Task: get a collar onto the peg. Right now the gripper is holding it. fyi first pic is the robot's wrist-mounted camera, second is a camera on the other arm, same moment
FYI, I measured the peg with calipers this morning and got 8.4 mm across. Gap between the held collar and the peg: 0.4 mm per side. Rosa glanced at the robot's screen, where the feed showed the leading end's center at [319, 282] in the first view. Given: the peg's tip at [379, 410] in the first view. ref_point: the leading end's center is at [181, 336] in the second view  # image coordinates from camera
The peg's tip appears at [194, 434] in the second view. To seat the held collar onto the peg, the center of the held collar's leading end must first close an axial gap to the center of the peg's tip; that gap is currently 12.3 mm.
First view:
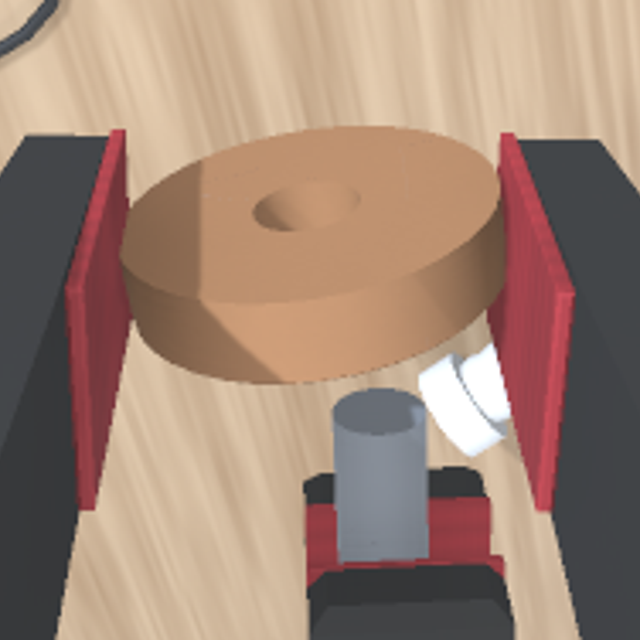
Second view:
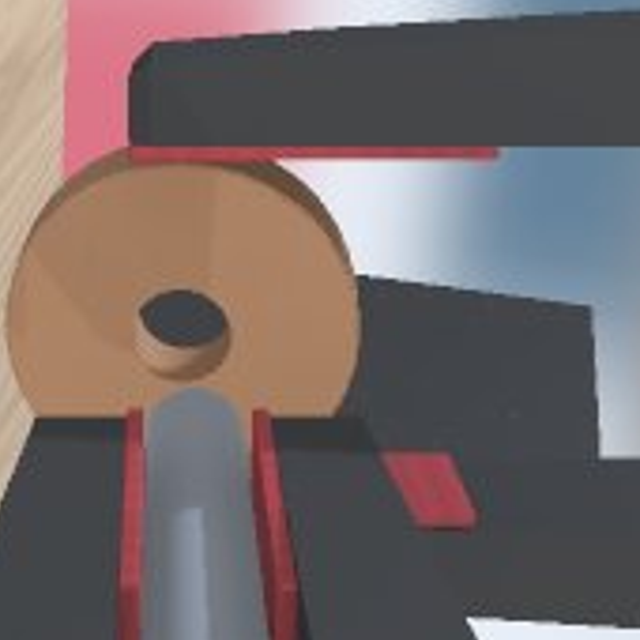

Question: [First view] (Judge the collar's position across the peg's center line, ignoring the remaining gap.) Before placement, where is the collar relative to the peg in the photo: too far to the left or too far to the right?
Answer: It's too far to the left.

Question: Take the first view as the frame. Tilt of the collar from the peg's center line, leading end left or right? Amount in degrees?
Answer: 6° right

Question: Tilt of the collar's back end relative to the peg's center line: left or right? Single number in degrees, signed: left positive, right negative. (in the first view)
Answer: 6

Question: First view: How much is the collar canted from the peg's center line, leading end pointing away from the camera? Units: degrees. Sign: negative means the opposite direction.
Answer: 4

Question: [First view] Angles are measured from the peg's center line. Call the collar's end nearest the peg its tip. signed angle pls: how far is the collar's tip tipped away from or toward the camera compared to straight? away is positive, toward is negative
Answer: +4°
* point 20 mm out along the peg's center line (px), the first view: [373, 201]
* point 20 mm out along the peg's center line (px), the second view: [190, 359]
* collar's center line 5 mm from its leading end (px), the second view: [184, 314]
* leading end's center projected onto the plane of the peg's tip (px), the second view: [182, 381]
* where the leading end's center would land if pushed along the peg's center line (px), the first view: [325, 407]

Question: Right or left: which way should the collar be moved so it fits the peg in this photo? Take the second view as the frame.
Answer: right
